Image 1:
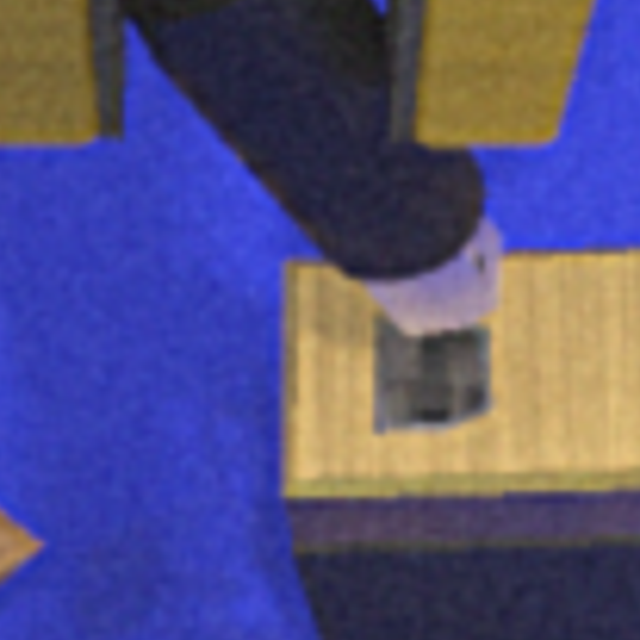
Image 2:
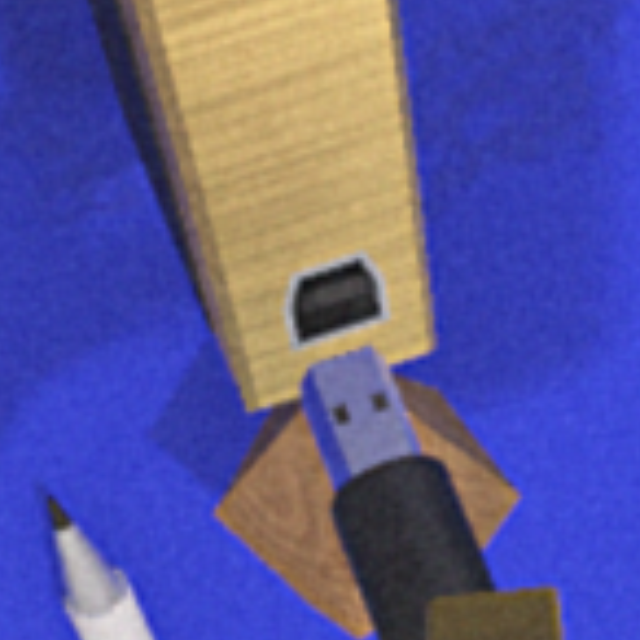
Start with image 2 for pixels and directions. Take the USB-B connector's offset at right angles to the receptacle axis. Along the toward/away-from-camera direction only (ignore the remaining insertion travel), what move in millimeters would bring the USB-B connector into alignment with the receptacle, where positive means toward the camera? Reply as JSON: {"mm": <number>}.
{"mm": -2.5}
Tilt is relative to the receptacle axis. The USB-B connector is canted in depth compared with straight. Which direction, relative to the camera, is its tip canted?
Toward the camera
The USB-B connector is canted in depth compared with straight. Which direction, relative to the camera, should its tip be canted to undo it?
Away from the camera
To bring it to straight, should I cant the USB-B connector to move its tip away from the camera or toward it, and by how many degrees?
Tip away from the camera, 16°
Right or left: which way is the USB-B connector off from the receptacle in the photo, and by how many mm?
Left, 2.4 mm
